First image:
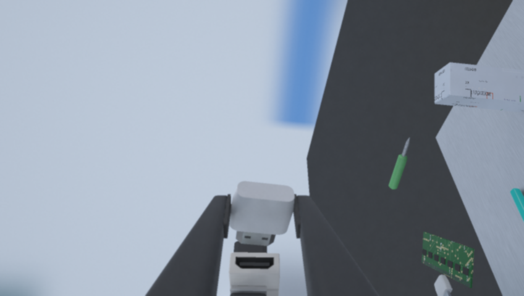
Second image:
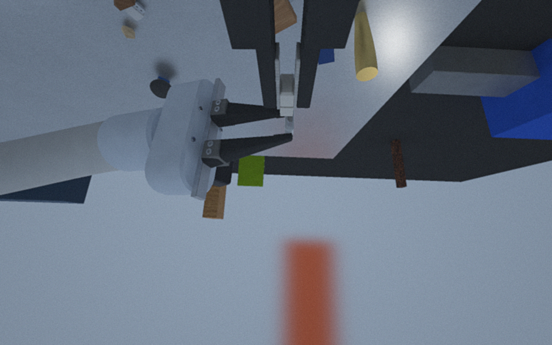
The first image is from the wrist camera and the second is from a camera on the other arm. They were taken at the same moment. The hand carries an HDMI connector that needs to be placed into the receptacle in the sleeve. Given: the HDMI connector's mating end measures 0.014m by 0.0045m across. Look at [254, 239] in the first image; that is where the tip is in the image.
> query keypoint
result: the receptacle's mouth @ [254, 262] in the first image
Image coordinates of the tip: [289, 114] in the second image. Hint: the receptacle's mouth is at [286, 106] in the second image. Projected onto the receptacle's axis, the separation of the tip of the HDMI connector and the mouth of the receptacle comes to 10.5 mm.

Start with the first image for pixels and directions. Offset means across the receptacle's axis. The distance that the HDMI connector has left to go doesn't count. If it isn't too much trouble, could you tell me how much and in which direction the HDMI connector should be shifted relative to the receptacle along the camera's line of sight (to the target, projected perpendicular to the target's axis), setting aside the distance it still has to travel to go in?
3 mm toward the camera

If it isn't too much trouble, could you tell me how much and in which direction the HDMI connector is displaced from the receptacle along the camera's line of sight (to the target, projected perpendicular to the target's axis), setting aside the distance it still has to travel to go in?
3 mm away from the camera

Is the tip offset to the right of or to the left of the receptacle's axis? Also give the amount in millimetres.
0 mm

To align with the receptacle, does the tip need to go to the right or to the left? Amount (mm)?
0 mm

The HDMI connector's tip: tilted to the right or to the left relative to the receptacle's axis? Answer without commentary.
Left

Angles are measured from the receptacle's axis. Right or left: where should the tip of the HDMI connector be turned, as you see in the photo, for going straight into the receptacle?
right
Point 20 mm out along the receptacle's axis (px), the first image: [254, 229]
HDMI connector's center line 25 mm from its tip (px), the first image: [265, 193]
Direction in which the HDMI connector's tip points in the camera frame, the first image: [-0.15, 0.75, 0.64]
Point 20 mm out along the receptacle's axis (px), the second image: [286, 121]
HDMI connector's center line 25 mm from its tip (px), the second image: [289, 127]
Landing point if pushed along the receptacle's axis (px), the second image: [290, 106]
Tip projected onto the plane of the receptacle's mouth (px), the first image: [254, 256]
